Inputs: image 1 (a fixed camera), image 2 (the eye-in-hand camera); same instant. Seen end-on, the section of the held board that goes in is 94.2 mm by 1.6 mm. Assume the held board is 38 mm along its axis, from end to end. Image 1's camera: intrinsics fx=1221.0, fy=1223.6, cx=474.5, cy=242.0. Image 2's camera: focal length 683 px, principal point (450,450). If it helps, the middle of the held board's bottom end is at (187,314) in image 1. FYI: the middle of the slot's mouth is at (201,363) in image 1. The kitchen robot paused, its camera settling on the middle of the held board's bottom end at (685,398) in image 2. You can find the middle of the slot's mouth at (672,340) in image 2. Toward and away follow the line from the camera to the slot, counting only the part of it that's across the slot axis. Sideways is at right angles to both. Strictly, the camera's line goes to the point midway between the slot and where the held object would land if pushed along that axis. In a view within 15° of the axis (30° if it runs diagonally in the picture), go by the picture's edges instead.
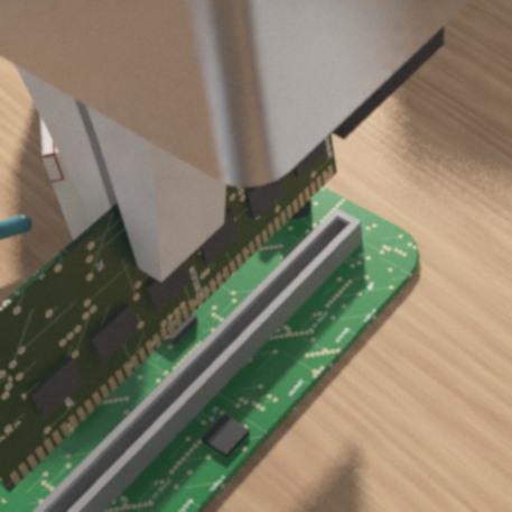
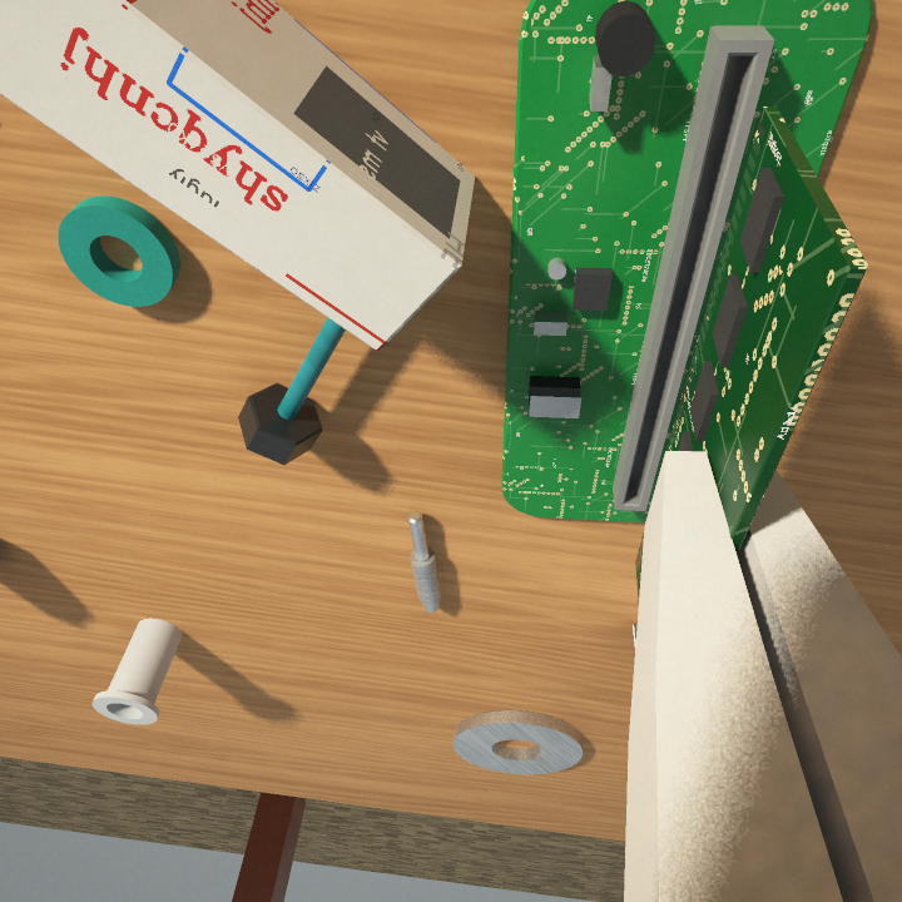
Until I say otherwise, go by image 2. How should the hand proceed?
Tilt the held board's tail end 2° to the right, pivoting on its leading end. Then guide it straight in.
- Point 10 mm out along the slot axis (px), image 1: (193,335)
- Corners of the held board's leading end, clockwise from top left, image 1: (13,479), (325,177), (330,179), (20,483)
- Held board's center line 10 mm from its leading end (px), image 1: (177,282)
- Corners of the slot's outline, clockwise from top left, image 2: (729,63), (753,63), (639,502), (625,502)
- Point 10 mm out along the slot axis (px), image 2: (680,373)
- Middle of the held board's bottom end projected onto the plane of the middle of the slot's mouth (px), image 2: (672,340)
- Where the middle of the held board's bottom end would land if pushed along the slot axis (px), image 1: (201,363)
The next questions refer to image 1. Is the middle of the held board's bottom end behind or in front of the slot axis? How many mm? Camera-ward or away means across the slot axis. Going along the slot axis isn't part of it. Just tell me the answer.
0 mm
